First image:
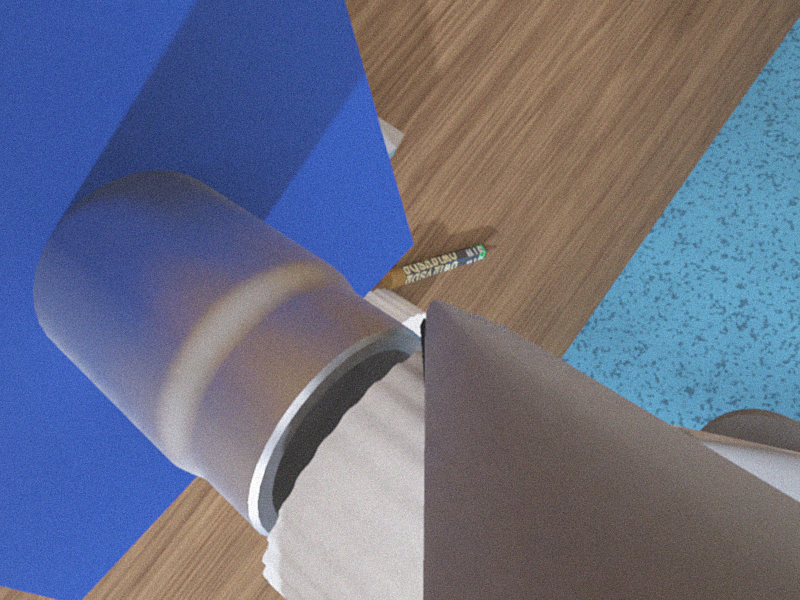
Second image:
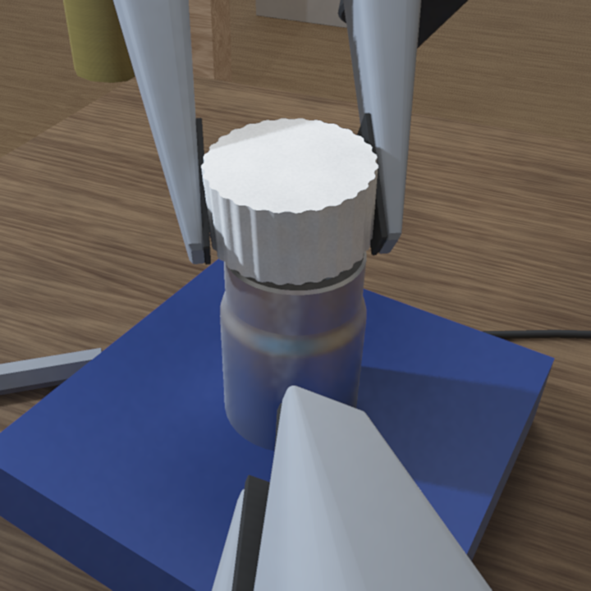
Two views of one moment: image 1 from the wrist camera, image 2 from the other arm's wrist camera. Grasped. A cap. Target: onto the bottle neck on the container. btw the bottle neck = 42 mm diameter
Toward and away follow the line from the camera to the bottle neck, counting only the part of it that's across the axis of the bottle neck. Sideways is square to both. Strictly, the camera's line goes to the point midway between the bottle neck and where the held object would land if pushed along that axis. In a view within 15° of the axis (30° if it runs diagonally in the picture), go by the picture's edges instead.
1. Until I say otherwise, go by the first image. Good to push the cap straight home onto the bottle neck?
Not yet. Swing the cap's tail end 6° closer to the camera, pivoting on its leading end. Move the cap 1.6 mm up in the image. Then guide it straight on.
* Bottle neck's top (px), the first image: (350, 436)
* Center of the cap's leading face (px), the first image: (368, 463)
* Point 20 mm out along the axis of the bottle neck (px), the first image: (441, 509)
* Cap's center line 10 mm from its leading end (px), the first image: (415, 501)
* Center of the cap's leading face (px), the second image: (291, 231)
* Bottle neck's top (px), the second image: (295, 249)
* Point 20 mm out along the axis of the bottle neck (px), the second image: (297, 188)
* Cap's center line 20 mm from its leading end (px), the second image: (290, 172)
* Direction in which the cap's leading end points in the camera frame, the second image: [0.01, 0.74, 0.68]
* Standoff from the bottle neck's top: 5.7 mm
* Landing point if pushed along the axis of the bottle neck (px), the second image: (290, 247)
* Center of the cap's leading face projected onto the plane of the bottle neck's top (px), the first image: (344, 443)
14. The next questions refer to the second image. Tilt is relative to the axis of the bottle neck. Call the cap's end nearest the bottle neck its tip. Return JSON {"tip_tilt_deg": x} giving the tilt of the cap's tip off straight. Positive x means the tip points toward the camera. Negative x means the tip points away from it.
{"tip_tilt_deg": -5}
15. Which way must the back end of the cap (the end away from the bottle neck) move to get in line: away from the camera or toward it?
Away from the camera
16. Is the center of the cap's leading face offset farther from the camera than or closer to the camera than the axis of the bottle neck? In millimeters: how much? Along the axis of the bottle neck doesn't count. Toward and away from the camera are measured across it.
Farther, 0.8 mm
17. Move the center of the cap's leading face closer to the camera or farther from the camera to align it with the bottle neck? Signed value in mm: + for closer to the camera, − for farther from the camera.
0.8
